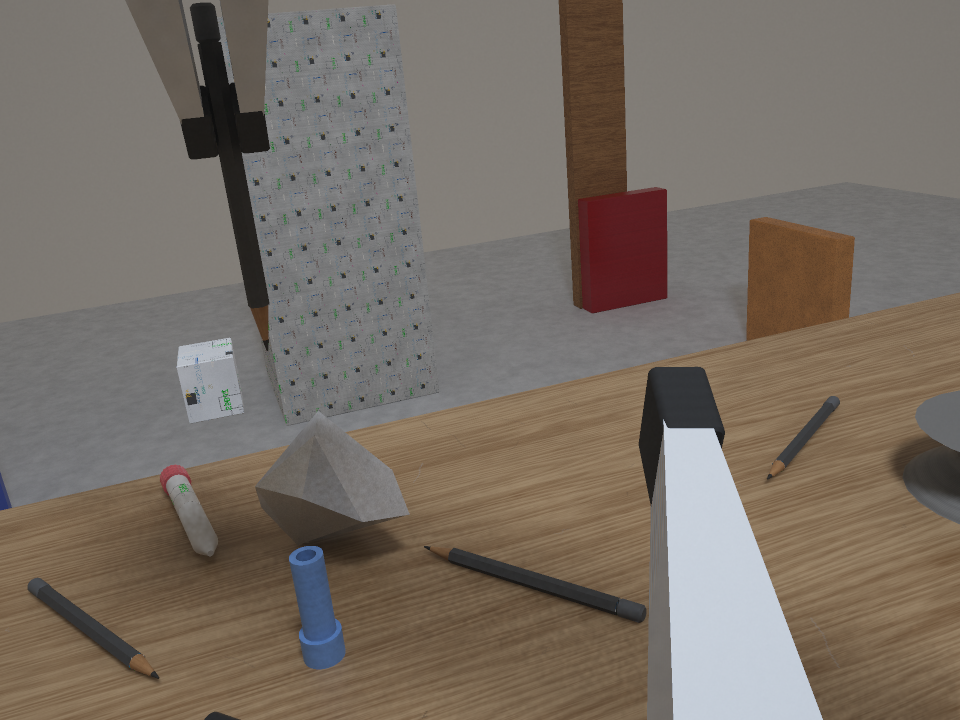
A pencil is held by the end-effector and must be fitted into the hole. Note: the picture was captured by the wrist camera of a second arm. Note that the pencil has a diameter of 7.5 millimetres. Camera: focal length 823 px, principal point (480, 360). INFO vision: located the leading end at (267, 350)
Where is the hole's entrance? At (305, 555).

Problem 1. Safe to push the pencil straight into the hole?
Yes. It's lined up and straight, so slide it straight in.
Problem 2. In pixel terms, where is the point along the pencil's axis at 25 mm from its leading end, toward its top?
(254, 282)
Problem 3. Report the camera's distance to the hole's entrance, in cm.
34.0 cm
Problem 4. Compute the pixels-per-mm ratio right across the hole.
2.6
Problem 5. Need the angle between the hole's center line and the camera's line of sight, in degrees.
58
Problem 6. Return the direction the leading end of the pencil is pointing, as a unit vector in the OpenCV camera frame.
[0.09, 0.93, 0.35]
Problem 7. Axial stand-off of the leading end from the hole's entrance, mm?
86 mm
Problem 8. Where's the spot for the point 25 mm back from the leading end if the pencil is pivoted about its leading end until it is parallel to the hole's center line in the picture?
(254, 282)
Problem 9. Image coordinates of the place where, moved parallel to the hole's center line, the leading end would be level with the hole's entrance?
(306, 555)
